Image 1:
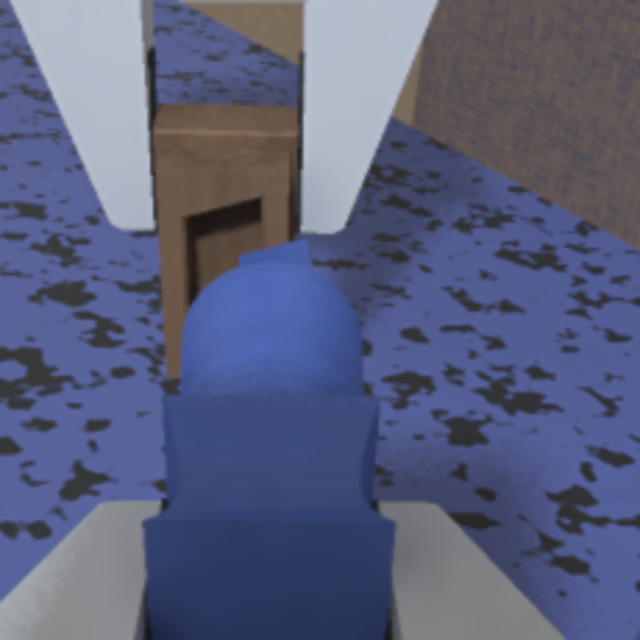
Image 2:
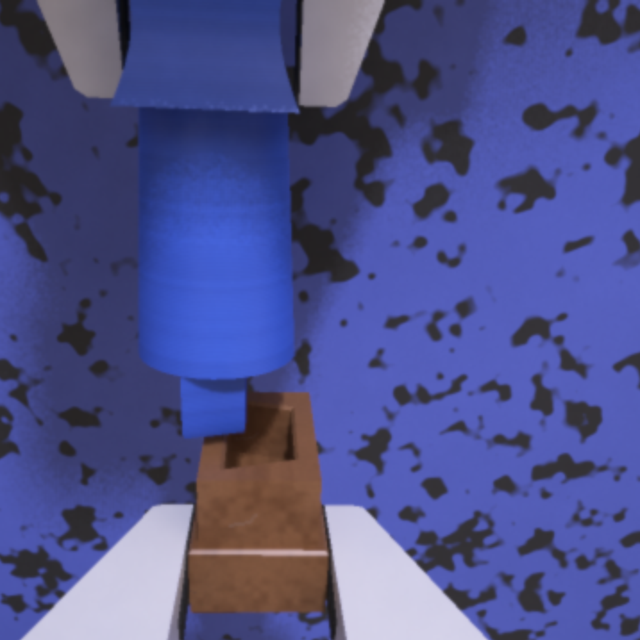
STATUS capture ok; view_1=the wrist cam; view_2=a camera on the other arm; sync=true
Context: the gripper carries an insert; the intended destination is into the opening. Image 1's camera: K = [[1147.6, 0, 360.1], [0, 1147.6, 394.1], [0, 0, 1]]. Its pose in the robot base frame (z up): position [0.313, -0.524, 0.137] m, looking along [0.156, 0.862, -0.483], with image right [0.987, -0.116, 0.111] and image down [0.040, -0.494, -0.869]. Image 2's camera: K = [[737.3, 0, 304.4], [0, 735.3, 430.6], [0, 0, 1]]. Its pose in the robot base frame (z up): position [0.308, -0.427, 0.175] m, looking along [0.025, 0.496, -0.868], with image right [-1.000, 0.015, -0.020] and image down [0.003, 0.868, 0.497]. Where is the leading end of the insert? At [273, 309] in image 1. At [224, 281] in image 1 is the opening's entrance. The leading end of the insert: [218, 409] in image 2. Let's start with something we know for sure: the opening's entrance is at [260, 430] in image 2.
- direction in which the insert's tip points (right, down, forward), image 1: [-0.06, -0.56, 0.83]
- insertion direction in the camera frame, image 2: [-0.04, 0.90, 0.43]
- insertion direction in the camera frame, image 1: [-0.06, -0.56, 0.83]
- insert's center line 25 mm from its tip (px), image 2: [216, 264]
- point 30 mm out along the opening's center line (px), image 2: [262, 253]
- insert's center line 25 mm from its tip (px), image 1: [271, 402]
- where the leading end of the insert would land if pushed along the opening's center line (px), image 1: [273, 300]
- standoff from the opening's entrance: 3 mm
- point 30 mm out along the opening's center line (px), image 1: [215, 393]
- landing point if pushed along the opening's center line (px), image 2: [218, 422]

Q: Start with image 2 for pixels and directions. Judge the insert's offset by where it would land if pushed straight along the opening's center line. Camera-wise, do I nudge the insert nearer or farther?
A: nearer

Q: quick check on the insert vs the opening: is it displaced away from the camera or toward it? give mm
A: away from the camera, 3 mm

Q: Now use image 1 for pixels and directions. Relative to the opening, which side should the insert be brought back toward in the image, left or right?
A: Left
